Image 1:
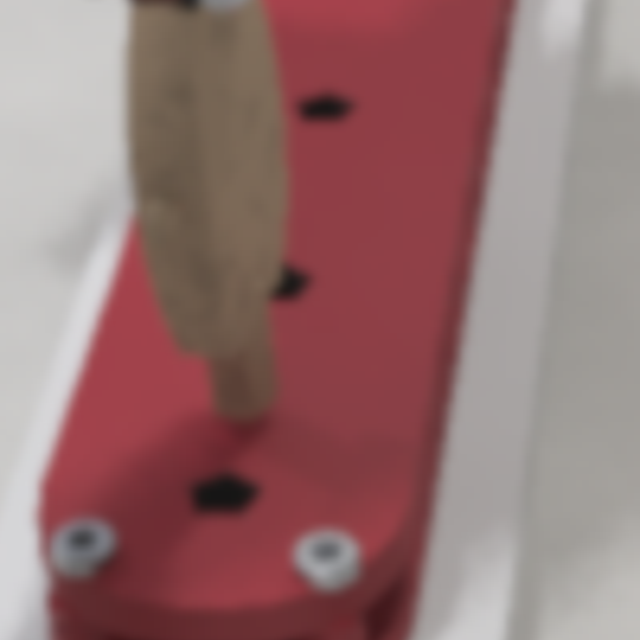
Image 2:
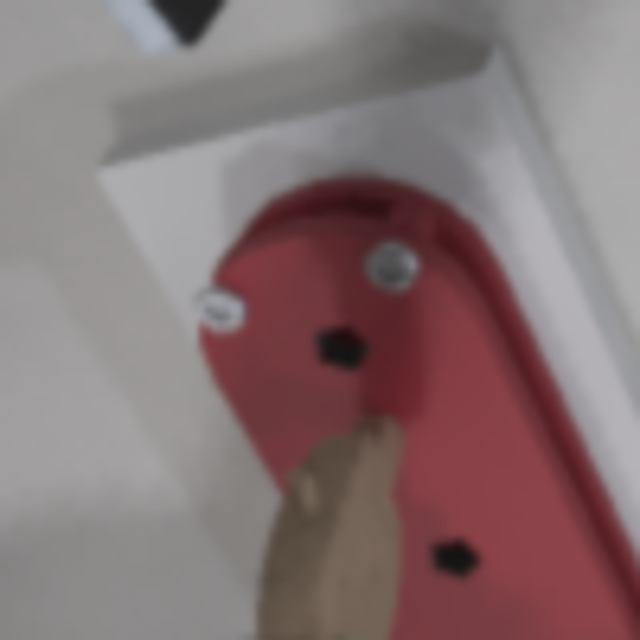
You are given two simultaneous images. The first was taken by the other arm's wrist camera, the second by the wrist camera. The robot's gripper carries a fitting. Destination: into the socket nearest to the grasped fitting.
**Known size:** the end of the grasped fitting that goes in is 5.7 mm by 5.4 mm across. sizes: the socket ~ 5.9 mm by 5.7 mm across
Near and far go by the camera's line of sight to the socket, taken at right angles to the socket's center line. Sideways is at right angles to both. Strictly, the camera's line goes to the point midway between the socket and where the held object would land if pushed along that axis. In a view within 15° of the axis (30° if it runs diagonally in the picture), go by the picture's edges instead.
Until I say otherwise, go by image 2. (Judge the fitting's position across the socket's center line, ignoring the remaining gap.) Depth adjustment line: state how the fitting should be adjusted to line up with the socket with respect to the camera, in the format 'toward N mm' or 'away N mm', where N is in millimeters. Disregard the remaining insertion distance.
toward 7.7 mm

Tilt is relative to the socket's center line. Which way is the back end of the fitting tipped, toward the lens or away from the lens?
Toward the lens

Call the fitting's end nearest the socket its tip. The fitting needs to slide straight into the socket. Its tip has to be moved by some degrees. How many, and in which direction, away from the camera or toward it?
2 degrees, toward the camera.

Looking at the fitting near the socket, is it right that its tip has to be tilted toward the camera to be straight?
Yes

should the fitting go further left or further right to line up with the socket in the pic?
further left

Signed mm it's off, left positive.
-7.0 mm

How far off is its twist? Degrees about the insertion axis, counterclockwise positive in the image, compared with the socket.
-10

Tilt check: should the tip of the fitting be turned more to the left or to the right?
right
